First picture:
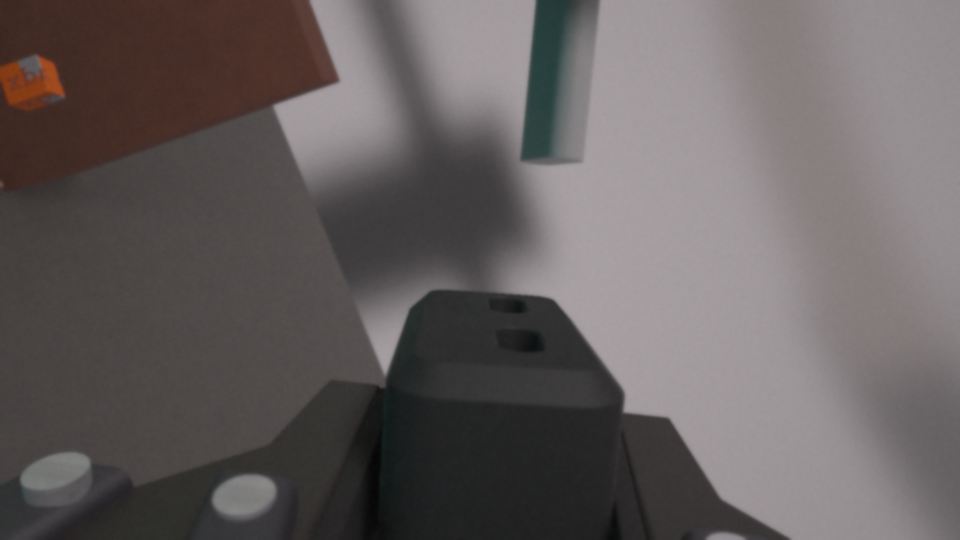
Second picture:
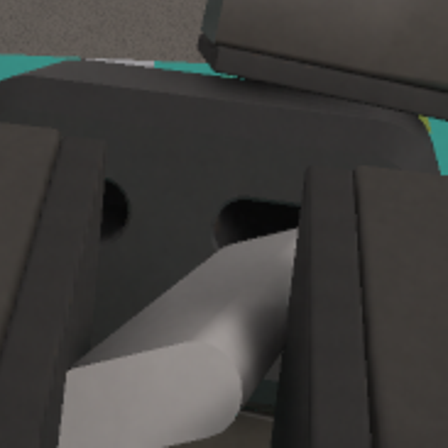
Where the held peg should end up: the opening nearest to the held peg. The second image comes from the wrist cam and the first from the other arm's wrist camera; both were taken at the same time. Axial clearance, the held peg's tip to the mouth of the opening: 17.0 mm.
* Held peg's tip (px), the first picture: [550, 161]
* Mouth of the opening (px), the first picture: [519, 338]
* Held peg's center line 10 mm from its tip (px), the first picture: [561, 50]
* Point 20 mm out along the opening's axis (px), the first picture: [537, 127]
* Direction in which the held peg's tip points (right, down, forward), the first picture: [-0.09, 0.99, 0.06]
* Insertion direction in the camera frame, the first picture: [-0.07, 0.99, 0.14]
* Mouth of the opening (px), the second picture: [276, 236]
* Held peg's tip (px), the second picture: [274, 265]
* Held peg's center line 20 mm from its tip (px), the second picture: [208, 332]
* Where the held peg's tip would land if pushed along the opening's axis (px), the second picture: [291, 218]
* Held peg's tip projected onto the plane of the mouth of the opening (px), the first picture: [534, 341]
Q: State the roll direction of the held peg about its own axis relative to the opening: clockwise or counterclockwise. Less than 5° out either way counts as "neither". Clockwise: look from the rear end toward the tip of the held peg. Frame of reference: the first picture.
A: Counterclockwise
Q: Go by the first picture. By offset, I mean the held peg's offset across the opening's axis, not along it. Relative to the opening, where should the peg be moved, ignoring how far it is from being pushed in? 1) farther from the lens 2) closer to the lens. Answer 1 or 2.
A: 1
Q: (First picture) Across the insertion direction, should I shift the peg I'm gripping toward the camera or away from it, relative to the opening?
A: I should shift it away from the camera.
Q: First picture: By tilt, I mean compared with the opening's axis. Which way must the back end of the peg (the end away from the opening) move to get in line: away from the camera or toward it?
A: Toward it
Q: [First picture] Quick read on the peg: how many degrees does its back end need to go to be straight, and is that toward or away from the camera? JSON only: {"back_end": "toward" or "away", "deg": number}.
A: {"back_end": "toward", "deg": 5}
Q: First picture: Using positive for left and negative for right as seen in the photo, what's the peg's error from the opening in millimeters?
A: -1.5 mm
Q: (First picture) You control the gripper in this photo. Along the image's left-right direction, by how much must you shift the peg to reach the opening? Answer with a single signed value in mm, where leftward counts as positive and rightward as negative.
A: +1.5 mm
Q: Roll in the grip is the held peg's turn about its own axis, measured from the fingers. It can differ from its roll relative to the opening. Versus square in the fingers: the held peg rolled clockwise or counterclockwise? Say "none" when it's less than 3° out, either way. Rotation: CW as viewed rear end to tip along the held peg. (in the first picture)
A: Counterclockwise
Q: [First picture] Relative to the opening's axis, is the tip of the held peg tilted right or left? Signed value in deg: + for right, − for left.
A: -1
